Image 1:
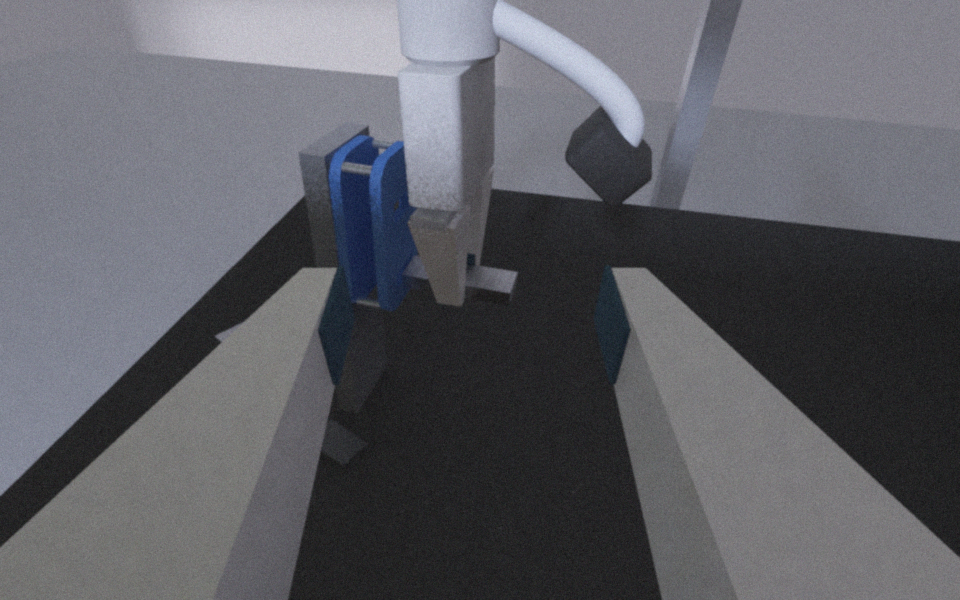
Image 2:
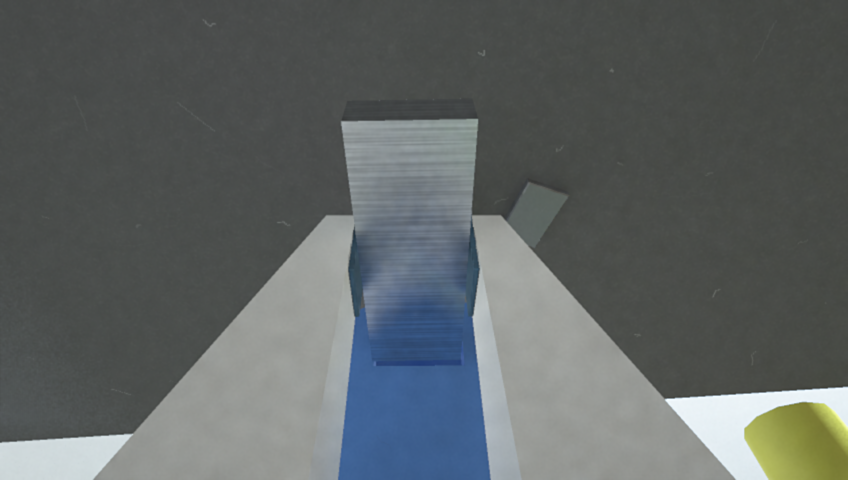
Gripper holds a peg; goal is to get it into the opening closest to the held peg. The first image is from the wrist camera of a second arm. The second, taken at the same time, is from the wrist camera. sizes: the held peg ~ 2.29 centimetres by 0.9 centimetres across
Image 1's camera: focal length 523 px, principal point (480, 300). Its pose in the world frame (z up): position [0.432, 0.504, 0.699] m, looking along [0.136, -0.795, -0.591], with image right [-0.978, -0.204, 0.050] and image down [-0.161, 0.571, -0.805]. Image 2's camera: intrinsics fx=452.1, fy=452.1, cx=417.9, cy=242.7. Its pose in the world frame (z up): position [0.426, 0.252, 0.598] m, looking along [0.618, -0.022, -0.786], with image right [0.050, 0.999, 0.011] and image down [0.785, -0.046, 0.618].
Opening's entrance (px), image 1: (404, 271)
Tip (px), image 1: (408, 271)
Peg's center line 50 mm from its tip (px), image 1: (487, 284)
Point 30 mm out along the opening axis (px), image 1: (451, 280)
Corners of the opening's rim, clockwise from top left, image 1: (411, 255), (411, 268), (397, 288), (396, 275)
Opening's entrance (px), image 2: (419, 350)
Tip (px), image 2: (416, 346)
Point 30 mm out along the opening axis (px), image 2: (420, 266)
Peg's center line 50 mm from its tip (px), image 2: (411, 185)
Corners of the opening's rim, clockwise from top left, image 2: (375, 336), (461, 335), (464, 365), (373, 366)
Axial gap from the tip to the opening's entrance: 2.3 mm
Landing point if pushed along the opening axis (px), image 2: (416, 352)
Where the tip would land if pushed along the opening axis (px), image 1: (405, 270)

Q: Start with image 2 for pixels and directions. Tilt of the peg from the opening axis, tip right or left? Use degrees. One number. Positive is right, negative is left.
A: +1

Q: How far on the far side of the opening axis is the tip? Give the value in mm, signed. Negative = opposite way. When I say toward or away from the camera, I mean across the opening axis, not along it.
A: -0.6

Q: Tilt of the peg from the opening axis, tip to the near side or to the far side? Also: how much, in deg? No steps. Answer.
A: Far side, 1°

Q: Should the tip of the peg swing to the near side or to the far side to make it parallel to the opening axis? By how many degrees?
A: Near side, 1°
